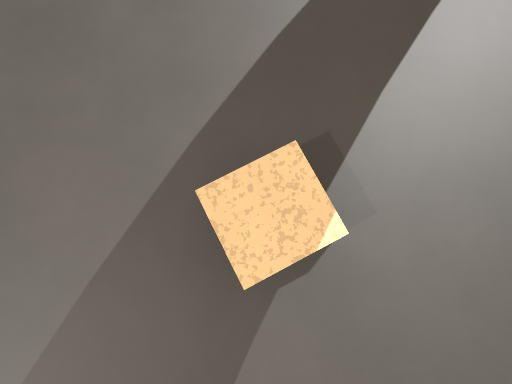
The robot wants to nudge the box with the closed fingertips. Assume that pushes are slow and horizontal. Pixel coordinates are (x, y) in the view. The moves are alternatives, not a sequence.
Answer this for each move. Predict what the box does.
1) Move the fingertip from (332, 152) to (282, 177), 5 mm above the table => It slides, and turns counterclockwise by about 10° (seen from above).
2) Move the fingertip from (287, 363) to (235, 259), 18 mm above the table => It slides, and turns clockwise by about 25° (seen from above).
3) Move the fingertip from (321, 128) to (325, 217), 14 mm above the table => It slides, and turns clockwise by about 15° (seen from above).
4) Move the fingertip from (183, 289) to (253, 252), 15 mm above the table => It slides, and turns counterclockwise by about 10° (seen from above).
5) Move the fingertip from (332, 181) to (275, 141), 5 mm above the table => It slides, and turns counterclockwise by about 15° (seen from above).
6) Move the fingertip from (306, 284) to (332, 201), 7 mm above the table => It slides, and turns counterclockwise by about 30° (seen from above).
